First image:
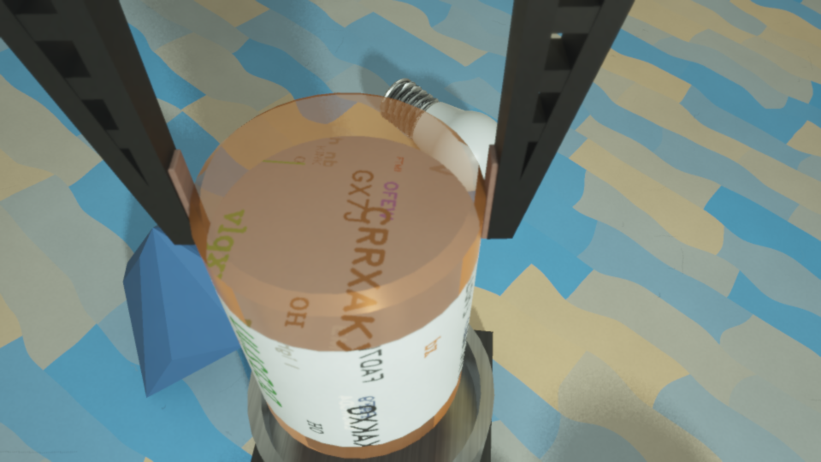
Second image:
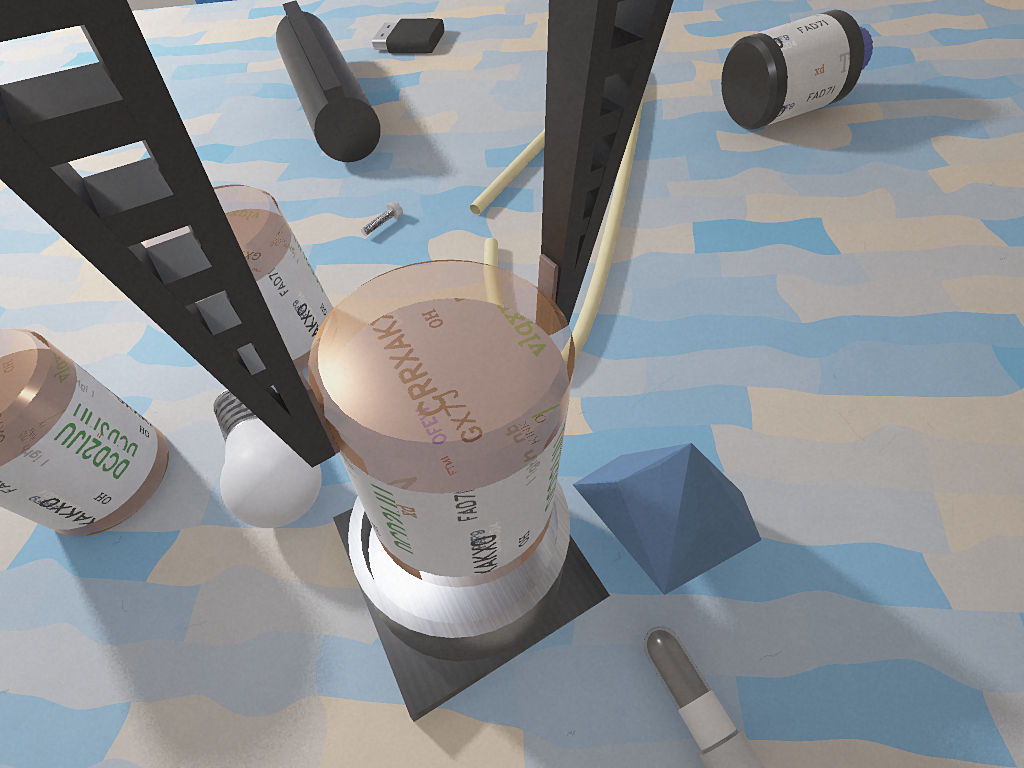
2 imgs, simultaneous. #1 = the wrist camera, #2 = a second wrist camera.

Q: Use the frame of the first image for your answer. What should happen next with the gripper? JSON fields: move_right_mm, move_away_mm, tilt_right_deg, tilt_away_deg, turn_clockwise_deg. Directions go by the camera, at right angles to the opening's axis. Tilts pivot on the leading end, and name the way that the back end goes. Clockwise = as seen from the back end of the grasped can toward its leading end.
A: {"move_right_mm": 1.4, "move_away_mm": -0.7, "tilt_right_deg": 0, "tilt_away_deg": 0, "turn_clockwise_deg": 0}
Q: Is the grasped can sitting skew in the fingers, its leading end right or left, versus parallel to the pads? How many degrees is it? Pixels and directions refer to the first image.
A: 0°
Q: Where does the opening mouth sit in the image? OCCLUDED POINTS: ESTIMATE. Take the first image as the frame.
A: (371, 383)
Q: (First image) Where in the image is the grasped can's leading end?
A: (362, 361)
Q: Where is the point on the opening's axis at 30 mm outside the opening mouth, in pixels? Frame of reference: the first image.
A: (363, 316)
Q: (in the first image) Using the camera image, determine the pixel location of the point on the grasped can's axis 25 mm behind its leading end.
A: (354, 299)
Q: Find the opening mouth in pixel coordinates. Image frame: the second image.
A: (459, 520)
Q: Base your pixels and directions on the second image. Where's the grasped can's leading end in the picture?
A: (463, 499)
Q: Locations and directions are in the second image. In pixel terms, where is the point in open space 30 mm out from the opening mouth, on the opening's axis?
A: (450, 460)
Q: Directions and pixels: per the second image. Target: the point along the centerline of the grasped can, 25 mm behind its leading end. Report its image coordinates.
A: (455, 444)
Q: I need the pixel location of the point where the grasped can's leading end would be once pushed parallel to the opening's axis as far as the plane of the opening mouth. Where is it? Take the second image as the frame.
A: (465, 518)
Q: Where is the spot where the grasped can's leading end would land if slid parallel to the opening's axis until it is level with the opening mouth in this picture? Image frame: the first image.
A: (365, 382)
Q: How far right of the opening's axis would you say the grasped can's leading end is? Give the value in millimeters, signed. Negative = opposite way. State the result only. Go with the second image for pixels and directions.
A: +2
